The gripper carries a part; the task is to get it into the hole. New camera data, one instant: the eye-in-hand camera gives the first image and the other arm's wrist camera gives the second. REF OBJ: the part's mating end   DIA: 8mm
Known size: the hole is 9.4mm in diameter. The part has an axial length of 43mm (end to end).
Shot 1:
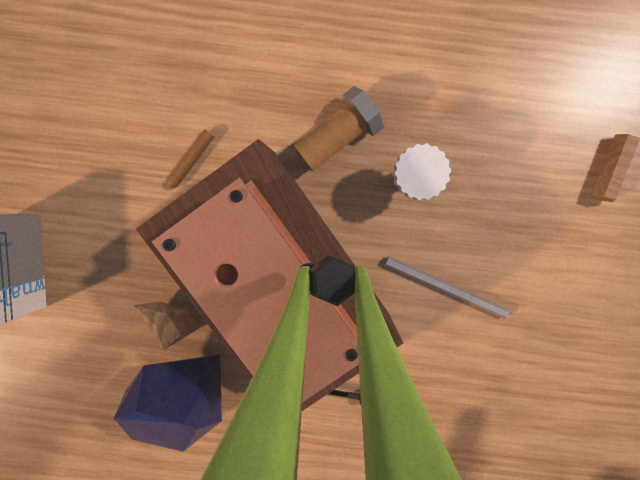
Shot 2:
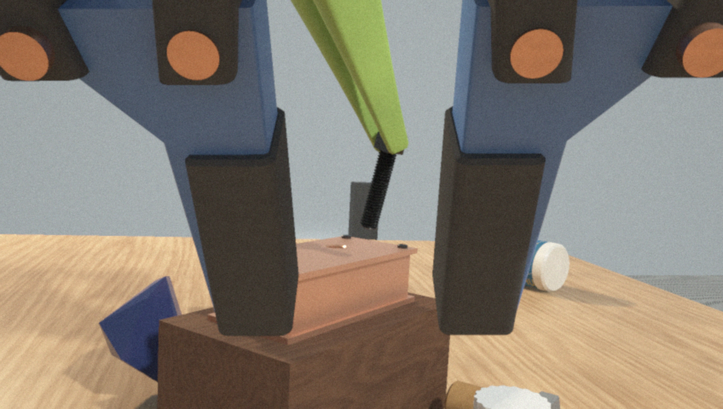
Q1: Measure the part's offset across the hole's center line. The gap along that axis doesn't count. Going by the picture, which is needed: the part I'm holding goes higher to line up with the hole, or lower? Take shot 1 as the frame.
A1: lower

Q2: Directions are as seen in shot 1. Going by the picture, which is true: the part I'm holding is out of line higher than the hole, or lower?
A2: higher

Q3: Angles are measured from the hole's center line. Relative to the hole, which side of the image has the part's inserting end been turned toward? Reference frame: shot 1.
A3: Left

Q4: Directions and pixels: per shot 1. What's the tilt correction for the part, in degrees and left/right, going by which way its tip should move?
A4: 14° right

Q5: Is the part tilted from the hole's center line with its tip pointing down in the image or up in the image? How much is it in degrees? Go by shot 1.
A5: Down, 7 degrees
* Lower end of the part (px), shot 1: (307, 273)
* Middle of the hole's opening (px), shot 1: (226, 275)
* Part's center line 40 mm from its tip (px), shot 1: (333, 281)
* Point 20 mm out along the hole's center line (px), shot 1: (212, 284)
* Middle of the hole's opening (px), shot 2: (335, 246)
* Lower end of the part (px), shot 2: (368, 226)
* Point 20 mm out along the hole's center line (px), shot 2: (337, 205)
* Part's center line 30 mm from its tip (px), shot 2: (385, 161)
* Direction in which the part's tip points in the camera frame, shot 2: [-0.24, 0.92, 0.30]
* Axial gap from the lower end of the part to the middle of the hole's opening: 15 mm
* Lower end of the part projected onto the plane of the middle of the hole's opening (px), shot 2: (366, 260)
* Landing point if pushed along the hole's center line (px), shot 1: (309, 266)
